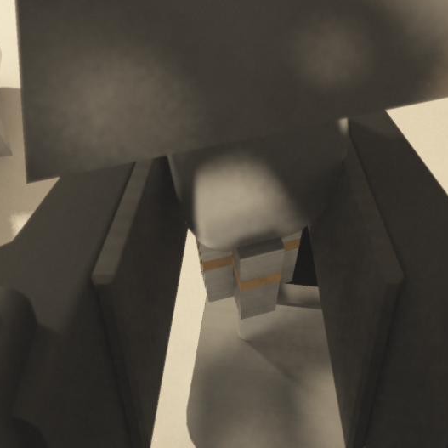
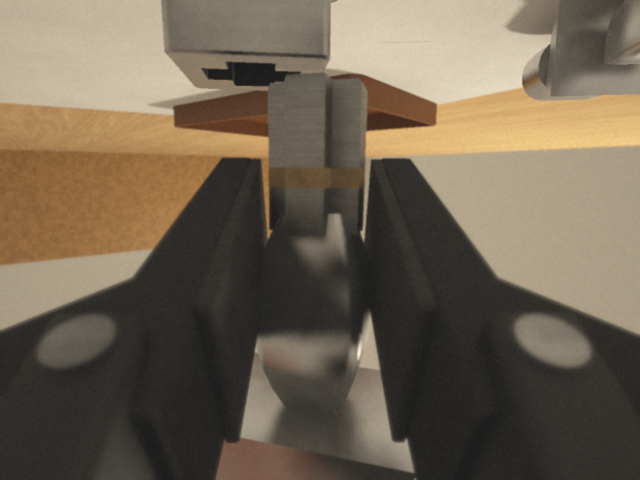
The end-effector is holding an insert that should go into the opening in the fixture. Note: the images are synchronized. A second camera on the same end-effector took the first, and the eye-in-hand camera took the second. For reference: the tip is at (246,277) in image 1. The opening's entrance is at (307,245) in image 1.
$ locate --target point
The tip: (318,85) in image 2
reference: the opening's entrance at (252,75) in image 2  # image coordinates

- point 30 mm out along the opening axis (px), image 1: (330,135)
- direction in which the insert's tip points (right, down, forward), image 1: [-0.02, 0.56, 0.83]
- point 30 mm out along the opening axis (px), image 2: (257,251)
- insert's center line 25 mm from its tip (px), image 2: (316,249)
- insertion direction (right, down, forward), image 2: [0.00, -0.99, -0.17]
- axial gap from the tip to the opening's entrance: 3.1 mm
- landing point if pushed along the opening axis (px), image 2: (318,63)
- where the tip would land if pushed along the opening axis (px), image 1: (246,284)

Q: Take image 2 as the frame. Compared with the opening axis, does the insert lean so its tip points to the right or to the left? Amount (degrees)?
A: 0.6° right

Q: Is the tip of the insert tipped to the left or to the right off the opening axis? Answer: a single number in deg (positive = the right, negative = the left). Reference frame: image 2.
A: 0.6

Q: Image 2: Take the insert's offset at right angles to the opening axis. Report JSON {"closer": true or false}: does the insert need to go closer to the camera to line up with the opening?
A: {"closer": false}

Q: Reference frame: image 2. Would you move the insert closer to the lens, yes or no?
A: No

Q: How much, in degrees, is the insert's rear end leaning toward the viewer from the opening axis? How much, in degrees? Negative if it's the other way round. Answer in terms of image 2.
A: 0.2

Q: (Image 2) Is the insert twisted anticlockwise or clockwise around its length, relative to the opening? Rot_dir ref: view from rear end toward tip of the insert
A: anticlockwise

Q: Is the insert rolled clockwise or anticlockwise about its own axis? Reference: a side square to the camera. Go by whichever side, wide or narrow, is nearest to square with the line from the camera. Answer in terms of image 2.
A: anticlockwise

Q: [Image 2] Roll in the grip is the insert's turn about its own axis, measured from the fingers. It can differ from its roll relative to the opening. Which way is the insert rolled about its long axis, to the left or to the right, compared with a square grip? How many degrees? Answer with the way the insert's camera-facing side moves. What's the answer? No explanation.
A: 15.5° left

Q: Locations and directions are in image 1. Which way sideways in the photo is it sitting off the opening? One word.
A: left

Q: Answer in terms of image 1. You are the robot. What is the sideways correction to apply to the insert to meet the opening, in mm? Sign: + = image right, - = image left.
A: +9.8 mm

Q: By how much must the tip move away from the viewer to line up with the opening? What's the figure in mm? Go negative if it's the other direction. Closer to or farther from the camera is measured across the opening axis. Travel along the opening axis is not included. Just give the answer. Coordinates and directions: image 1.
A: 9.0

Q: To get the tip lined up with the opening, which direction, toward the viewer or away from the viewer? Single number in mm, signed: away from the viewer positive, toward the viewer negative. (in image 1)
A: 9.0
